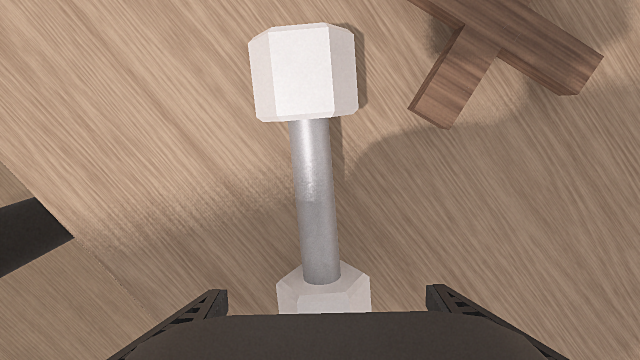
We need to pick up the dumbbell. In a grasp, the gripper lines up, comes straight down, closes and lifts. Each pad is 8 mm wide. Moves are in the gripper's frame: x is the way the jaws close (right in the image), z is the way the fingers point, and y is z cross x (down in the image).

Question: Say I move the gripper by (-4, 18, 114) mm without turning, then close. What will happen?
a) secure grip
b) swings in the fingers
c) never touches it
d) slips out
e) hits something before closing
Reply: b

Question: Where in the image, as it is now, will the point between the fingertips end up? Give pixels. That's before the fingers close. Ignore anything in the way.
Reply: (316, 235)

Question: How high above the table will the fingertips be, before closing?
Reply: 20 mm

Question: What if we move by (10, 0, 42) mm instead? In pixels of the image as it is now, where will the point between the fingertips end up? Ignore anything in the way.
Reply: (346, 249)

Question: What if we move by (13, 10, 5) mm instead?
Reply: (363, 314)

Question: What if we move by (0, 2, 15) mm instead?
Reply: (326, 282)

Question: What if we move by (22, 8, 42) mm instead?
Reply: (374, 266)

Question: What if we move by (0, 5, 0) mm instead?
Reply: (327, 310)

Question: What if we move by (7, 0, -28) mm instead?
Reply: (357, 349)

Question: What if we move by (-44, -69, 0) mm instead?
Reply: (175, 87)
